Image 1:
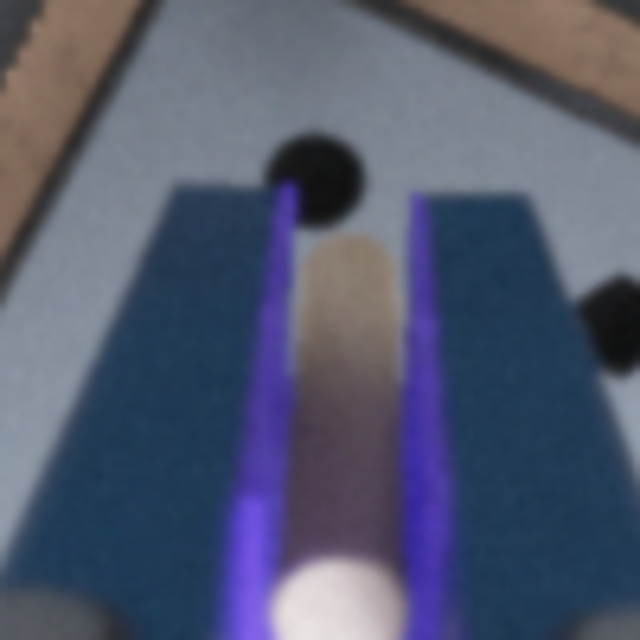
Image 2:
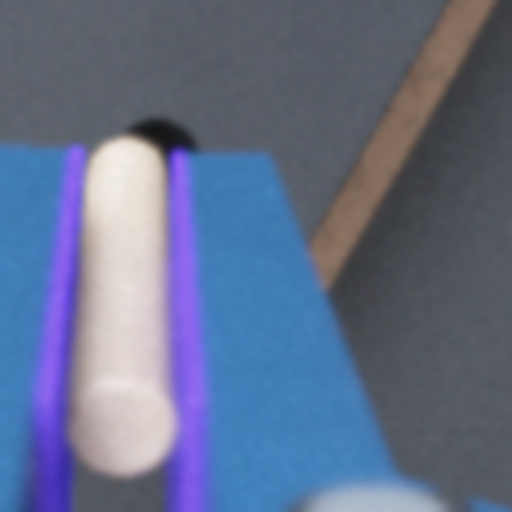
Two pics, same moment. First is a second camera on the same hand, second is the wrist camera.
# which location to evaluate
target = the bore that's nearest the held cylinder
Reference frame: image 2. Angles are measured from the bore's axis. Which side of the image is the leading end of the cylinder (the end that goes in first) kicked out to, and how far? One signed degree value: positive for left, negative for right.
5°
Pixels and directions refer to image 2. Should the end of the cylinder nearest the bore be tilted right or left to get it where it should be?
right
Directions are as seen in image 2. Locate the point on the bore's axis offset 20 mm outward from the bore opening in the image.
x=133, y=231
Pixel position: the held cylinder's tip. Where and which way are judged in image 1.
x=349, y=275
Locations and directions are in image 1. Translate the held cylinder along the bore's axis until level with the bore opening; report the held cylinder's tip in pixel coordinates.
x=332, y=214
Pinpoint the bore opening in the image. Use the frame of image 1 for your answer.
x=315, y=182
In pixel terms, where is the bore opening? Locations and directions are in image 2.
x=157, y=157
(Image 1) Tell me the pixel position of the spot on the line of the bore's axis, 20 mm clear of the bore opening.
x=340, y=273
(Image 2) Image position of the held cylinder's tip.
x=127, y=175
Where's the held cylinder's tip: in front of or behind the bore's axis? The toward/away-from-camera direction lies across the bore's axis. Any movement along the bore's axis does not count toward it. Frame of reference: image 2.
In front
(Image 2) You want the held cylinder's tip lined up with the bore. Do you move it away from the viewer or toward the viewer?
Away
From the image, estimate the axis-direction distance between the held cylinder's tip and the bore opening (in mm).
13
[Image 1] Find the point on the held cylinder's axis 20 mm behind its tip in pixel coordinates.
x=346, y=388
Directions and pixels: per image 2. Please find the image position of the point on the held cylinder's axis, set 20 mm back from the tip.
x=125, y=260
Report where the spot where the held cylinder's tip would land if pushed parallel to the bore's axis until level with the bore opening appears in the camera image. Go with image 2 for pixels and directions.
x=144, y=131
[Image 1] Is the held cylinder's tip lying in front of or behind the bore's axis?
Behind
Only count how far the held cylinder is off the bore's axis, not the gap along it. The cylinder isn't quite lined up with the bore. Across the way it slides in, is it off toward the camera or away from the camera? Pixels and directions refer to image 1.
away
